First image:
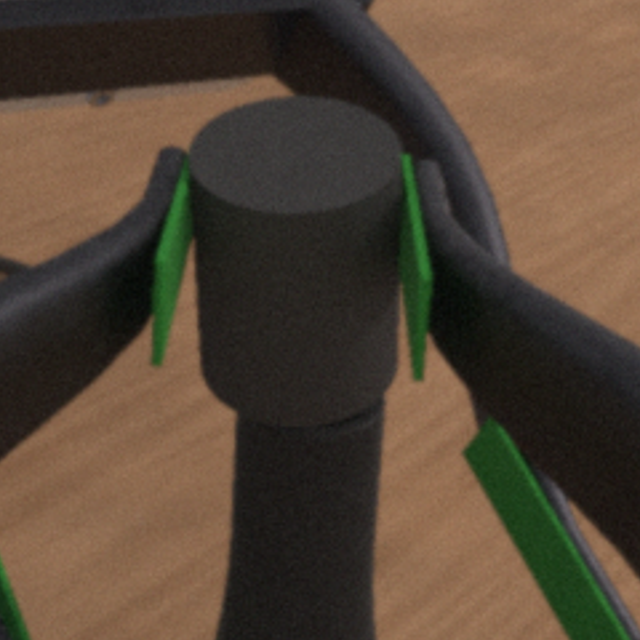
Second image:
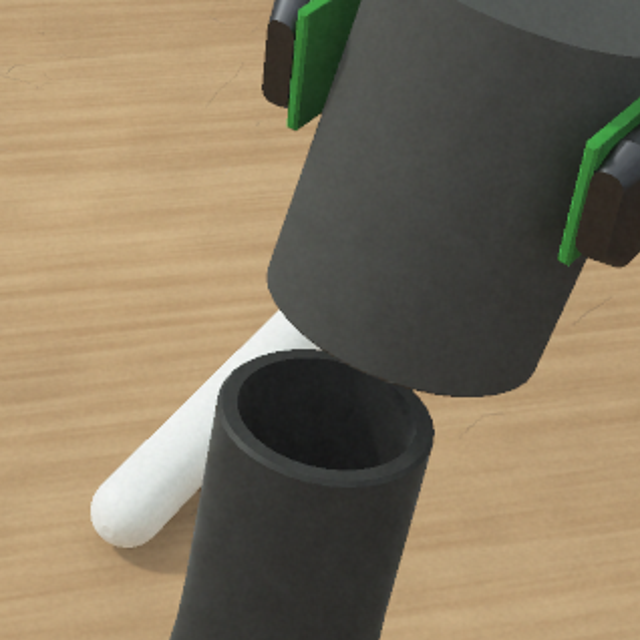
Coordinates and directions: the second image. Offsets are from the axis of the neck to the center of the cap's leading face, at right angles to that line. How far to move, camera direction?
3.9 mm toward the camera.
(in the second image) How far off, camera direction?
3.9 mm too far from the camera.
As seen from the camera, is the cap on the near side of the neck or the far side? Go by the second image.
far
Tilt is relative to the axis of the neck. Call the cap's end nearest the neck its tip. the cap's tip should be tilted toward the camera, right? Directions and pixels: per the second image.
no
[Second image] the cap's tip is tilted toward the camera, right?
yes
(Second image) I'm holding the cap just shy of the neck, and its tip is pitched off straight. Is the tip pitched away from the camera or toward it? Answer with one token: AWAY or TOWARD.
TOWARD
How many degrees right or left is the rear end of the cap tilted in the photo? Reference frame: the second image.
7.4° right.
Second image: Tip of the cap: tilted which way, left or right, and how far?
7.4° to the left
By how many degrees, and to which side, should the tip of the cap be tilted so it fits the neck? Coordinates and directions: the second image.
7.4° to the right
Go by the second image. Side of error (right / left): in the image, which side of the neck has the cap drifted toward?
Right
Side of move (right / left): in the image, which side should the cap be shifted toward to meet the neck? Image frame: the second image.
Left
